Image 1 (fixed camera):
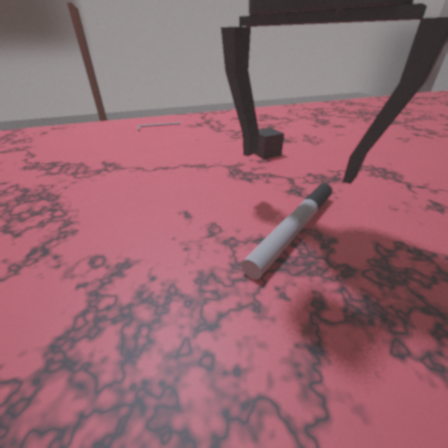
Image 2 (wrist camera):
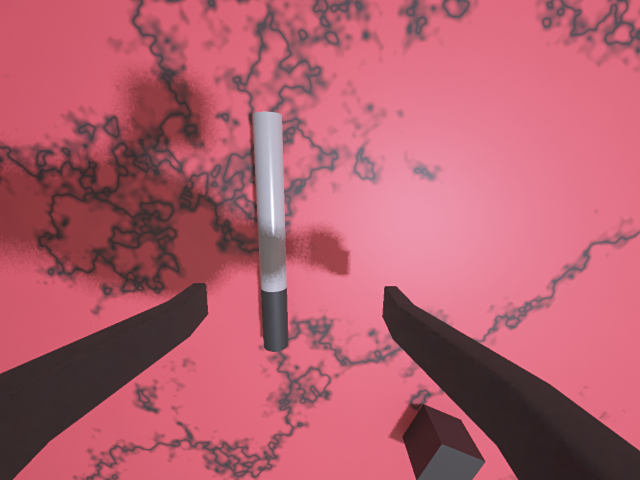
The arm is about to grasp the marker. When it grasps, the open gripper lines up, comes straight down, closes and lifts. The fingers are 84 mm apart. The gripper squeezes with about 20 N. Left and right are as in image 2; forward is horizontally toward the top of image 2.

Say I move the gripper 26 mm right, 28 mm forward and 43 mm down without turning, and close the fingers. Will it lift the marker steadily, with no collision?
No.

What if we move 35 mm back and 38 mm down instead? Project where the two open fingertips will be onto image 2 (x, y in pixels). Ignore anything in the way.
(235, 326) and (367, 327)

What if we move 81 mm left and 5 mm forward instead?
(34, 290) and (213, 293)

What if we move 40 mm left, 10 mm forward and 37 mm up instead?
(46, 318) and (293, 321)

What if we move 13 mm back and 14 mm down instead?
(219, 311) and (376, 313)
